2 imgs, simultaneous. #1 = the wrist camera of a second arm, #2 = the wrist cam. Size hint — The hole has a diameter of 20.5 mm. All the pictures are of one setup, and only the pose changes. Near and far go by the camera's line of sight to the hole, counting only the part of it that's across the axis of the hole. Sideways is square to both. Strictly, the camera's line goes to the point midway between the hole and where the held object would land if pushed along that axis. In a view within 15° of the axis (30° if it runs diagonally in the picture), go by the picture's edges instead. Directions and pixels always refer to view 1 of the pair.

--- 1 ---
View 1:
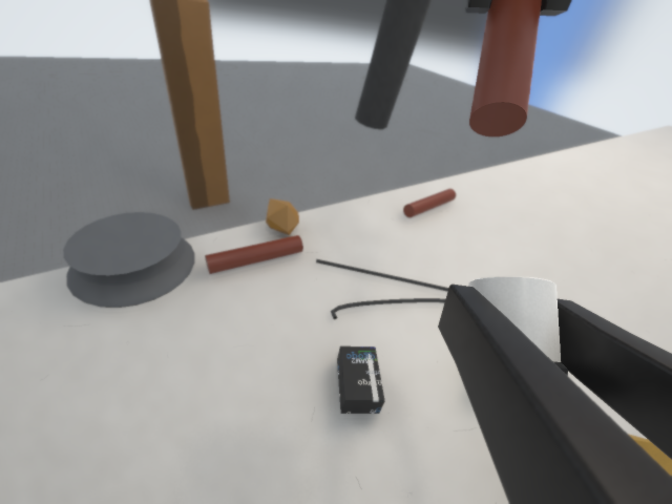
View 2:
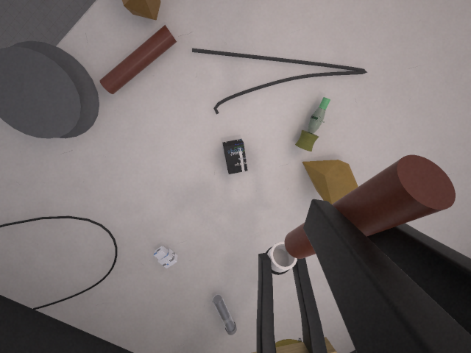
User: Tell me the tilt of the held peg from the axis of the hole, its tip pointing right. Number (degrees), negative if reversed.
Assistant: -7
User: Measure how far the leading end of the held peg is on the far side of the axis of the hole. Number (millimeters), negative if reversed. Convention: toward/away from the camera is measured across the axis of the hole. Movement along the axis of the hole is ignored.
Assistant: -4.8
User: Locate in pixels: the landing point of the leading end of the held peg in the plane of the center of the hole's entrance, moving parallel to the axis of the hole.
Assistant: [499, 280]

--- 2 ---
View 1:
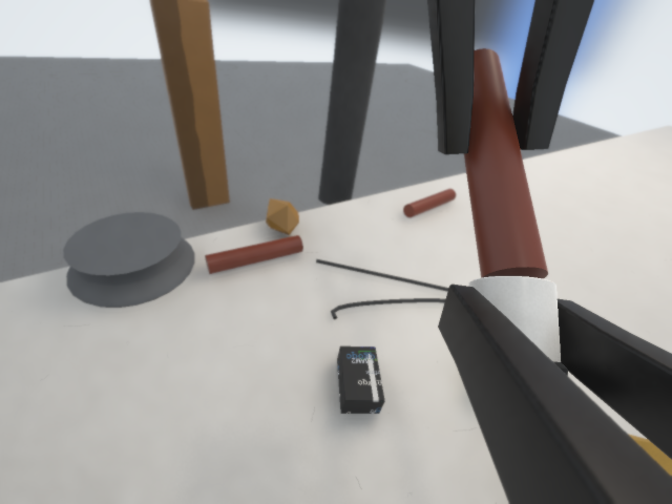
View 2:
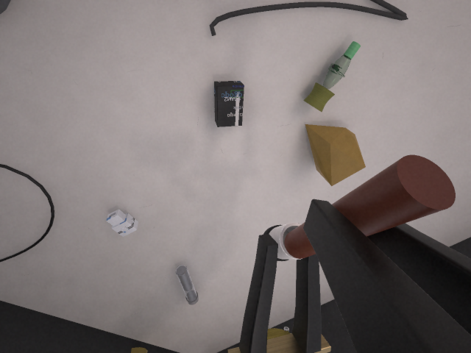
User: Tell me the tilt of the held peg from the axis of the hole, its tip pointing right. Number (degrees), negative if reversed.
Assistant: 7
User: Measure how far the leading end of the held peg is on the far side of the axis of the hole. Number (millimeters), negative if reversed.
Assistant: -2.5
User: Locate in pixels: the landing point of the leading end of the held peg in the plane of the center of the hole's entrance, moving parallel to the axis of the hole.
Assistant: [513, 282]

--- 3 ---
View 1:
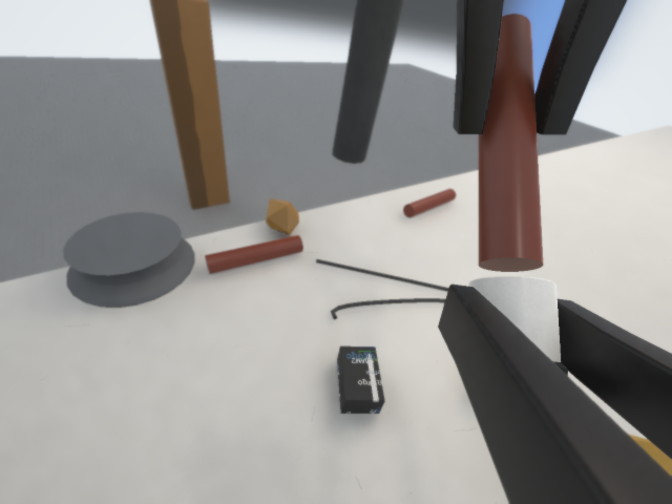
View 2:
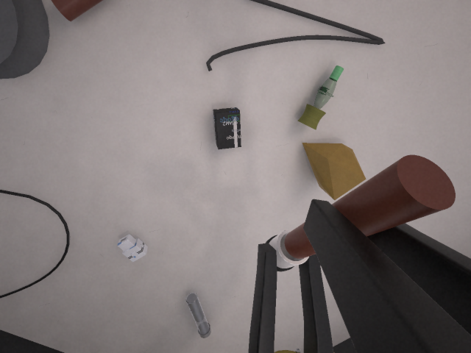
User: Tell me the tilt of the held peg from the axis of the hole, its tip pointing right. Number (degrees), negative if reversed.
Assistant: 0
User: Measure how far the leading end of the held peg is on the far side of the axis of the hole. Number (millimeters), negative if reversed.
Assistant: 0.0
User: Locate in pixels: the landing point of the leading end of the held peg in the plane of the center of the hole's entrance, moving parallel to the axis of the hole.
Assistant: [509, 284]
